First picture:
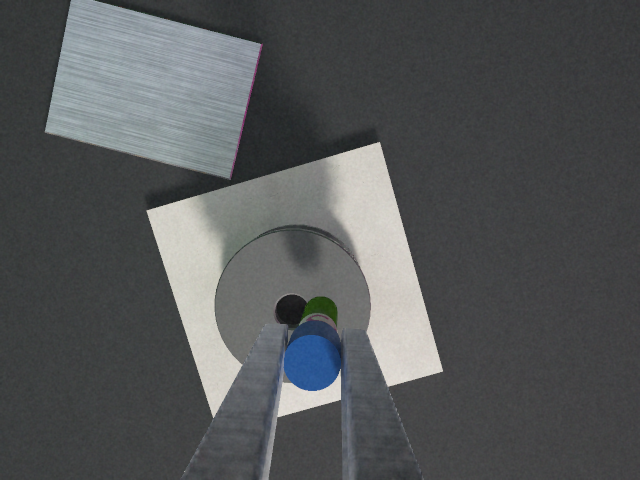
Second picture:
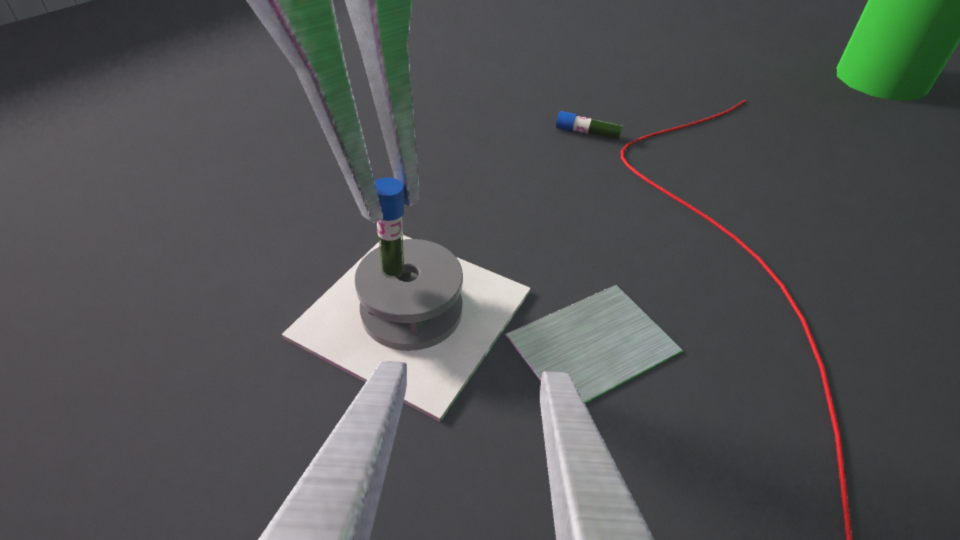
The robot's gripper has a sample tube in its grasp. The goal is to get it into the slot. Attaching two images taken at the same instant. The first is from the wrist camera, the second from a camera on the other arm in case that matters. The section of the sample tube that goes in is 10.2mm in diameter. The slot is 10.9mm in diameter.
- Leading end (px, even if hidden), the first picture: (321, 312)
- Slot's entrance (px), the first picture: (292, 311)
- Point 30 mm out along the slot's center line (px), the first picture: (284, 339)
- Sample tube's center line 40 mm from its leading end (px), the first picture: (313, 355)
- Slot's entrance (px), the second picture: (407, 272)
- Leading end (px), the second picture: (392, 271)
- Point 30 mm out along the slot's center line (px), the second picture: (403, 222)
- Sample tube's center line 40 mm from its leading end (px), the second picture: (388, 197)
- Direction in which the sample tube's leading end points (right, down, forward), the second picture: [-0.06, 0.73, 0.69]
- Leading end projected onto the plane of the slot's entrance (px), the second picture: (394, 284)
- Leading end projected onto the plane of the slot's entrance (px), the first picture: (321, 305)
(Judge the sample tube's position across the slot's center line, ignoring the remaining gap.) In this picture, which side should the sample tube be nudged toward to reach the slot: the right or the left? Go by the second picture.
It should be nudged toward the right.
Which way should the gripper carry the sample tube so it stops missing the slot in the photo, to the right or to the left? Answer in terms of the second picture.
It should carry it to the right.
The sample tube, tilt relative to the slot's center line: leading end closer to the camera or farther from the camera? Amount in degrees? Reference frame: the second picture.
Closer, 1.2 degrees
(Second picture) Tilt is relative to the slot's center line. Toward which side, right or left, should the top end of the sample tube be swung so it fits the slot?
left
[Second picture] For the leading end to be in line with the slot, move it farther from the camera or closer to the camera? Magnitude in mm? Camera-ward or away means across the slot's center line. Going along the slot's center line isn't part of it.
Farther, 7 mm
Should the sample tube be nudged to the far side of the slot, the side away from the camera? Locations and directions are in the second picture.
Yes
